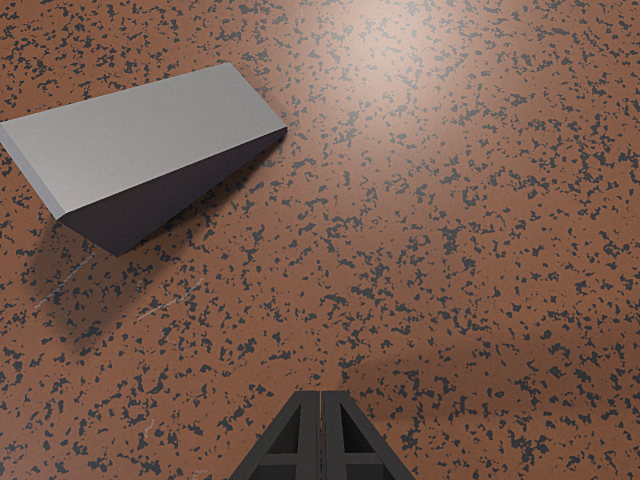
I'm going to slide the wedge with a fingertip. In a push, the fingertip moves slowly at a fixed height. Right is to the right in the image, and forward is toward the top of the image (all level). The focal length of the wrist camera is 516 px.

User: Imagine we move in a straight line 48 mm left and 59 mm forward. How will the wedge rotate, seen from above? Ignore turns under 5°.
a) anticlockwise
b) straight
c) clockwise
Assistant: c
